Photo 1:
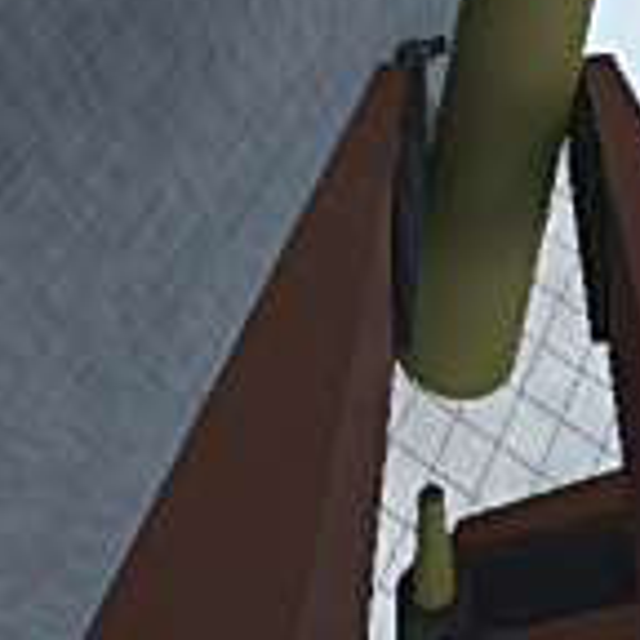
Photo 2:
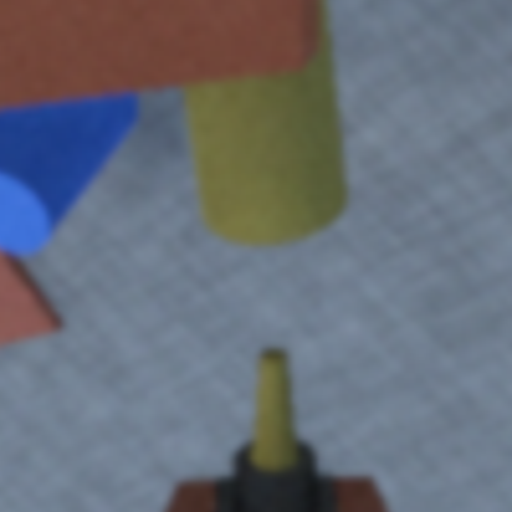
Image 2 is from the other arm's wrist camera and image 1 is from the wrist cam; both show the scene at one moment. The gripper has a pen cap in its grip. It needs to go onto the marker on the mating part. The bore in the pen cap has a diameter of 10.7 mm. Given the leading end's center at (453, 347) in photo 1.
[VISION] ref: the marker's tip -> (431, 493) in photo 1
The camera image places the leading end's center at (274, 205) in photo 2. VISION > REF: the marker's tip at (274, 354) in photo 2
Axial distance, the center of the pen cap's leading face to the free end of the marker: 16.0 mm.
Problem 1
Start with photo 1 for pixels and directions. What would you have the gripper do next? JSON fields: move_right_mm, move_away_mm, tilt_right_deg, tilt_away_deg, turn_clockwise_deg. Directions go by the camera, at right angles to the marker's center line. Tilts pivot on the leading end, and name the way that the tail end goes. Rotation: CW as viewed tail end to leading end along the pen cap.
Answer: {"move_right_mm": -2.8, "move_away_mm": -0.1, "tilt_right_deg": -12, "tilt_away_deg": 7, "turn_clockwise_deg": 0}
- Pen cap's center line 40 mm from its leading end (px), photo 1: (525, 10)
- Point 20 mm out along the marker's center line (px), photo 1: (427, 314)
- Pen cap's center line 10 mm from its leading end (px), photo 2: (263, 111)
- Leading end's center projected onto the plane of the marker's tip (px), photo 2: (276, 367)
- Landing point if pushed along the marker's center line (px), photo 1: (456, 490)

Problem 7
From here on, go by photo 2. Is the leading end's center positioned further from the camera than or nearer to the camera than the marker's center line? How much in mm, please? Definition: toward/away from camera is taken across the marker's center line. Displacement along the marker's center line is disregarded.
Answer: Nearer, 2.8 mm

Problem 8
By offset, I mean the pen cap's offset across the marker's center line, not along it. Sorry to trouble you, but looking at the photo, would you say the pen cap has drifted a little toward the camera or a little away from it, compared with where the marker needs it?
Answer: toward
